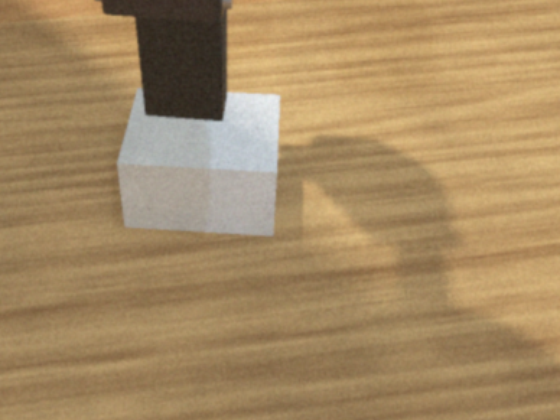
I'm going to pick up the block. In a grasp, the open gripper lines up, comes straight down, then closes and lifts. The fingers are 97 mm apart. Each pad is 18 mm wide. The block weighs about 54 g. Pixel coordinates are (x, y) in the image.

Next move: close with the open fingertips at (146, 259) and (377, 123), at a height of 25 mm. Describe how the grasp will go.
It slips out as the fingers close.
